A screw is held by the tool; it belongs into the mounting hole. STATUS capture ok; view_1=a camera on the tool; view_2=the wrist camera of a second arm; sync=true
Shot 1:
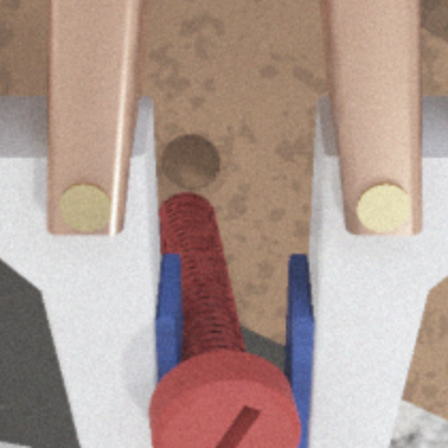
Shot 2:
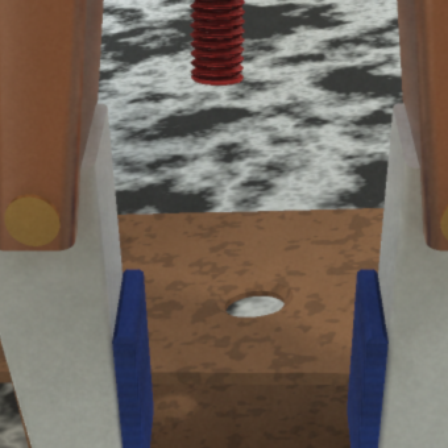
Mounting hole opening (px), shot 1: [190, 165]
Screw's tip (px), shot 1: [185, 217]
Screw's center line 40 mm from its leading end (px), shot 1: [222, 414]
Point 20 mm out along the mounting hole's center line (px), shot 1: [186, 230]
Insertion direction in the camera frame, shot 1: [0.00, -0.67, 0.74]
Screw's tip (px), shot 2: [217, 79]
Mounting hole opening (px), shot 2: [254, 298]
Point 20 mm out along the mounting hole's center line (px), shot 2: [240, 176]
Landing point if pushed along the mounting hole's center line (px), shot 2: [239, 276]
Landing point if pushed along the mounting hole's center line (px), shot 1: [192, 111]

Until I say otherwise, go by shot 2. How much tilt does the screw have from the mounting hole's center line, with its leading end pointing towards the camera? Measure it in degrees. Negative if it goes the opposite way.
1.7

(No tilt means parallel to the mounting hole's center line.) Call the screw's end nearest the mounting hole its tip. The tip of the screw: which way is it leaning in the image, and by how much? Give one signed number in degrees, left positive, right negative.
7.2°

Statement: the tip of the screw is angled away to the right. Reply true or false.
false

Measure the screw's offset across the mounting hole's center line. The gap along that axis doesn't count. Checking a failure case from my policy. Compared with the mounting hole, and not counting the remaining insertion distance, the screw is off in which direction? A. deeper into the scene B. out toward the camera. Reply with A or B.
A

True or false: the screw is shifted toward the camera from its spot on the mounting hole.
False

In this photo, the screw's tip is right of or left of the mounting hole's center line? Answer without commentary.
Left

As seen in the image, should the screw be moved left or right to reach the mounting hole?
Right

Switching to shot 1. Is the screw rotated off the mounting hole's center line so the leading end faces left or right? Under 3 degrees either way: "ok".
Left

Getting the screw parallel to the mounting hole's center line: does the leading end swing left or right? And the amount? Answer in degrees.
Right, 7.4 degrees
